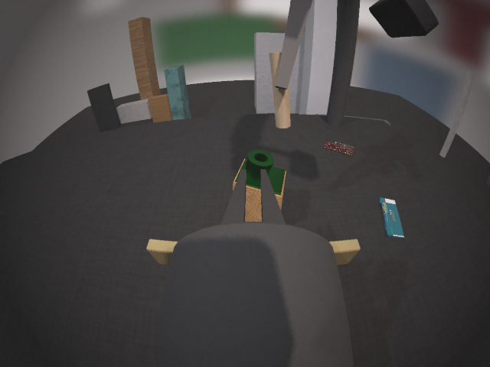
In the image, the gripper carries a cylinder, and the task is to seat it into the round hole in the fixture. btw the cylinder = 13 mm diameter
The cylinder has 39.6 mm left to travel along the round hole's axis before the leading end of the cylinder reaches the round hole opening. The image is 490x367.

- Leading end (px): [283, 125]
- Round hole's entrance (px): [261, 157]
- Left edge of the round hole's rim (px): [254, 155]
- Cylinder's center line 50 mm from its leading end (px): [279, 69]
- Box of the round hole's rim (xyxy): [254, 153, 267, 161]
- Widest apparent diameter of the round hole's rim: 14 px
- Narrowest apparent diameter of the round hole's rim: 8 px
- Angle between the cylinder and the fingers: 19 deg
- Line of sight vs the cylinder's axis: 66 deg
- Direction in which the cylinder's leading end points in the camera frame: [0.12, 0.76, 0.64]
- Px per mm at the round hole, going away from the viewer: 0.6
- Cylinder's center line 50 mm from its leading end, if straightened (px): [298, 71]
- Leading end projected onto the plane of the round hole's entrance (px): [272, 160]

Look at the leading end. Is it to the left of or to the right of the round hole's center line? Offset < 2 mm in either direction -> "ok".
Right
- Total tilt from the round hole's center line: 18 deg
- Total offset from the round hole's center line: 11.9 mm
